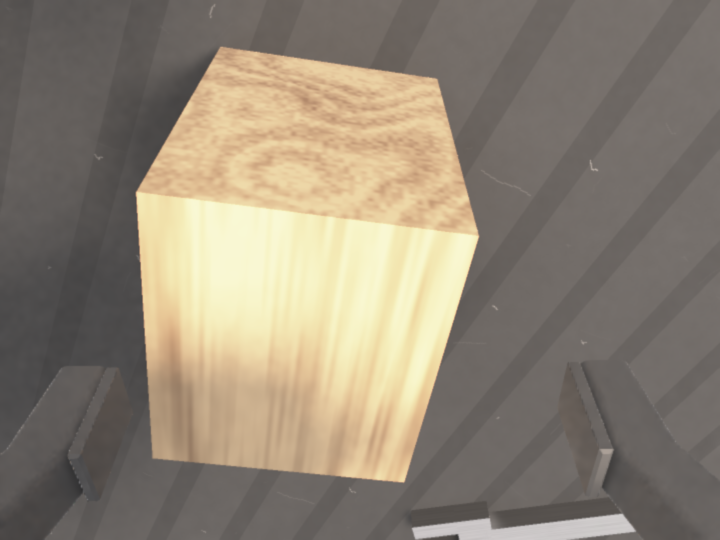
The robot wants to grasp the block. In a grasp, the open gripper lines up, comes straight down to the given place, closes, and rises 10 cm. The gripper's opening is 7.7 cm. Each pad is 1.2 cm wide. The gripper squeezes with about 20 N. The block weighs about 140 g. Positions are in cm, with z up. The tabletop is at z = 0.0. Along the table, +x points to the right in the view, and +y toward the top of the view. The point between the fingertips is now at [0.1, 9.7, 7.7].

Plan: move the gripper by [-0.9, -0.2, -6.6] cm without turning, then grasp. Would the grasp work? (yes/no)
yes

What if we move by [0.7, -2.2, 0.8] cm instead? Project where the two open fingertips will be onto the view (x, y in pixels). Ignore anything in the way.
[177, 502] and [588, 499]

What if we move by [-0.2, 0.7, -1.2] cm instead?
[128, 312] and [541, 307]
